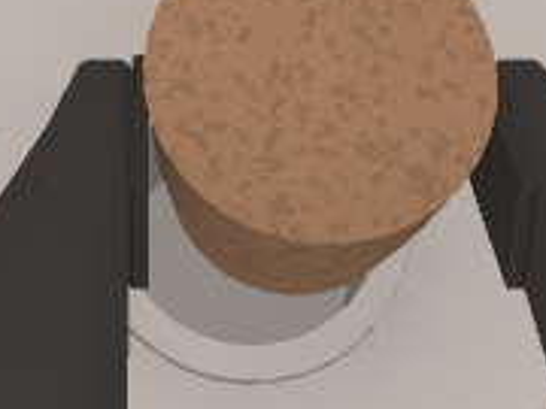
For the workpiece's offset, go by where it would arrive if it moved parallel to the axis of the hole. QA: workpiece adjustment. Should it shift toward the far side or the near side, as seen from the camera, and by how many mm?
Near side, 3 mm
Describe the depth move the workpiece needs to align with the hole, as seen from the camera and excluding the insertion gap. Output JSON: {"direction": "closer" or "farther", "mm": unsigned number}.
{"direction": "closer", "mm": 3}
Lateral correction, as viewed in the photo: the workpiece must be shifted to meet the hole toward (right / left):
Left
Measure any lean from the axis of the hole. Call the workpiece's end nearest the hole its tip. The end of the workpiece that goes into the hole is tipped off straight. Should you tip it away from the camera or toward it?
away
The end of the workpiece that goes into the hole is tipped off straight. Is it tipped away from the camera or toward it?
toward
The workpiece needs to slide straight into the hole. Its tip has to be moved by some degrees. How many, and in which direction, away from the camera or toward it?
2 degrees, away from the camera.
